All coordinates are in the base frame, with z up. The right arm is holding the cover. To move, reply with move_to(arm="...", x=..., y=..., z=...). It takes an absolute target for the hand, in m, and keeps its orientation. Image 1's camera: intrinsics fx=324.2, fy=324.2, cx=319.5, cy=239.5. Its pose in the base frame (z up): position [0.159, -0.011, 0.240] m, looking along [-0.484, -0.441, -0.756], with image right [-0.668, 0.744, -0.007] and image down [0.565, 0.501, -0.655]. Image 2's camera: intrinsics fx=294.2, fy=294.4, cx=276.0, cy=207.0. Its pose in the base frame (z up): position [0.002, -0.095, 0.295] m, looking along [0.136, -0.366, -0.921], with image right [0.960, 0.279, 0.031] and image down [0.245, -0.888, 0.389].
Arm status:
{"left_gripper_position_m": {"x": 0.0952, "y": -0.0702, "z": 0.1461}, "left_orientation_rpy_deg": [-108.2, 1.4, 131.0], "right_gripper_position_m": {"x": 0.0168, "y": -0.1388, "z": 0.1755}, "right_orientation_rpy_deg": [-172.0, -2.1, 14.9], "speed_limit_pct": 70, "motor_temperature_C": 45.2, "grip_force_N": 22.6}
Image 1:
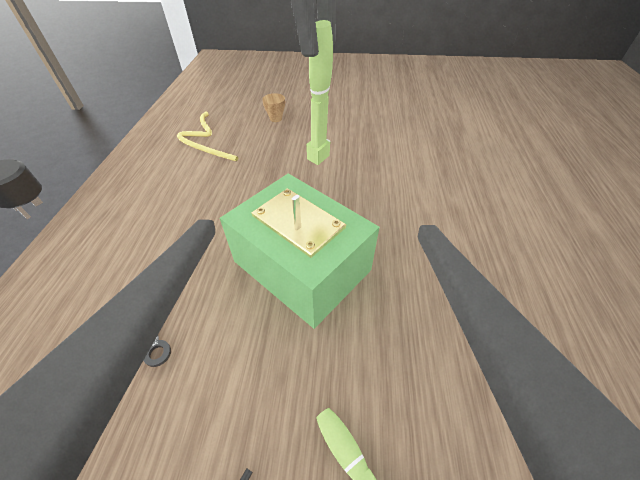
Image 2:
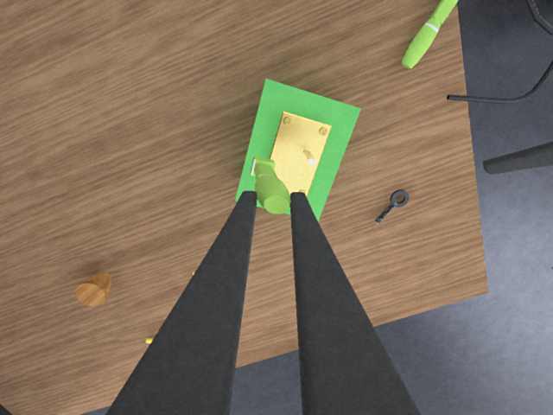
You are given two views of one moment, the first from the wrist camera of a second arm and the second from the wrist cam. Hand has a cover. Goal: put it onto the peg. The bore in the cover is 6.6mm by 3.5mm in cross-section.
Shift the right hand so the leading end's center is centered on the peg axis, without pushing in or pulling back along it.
move_to(arm="right", x=0.0509, y=-0.1290, z=0.1755)
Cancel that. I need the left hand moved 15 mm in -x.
move_to(arm="left", x=0.0802, y=-0.0702, z=0.1461)
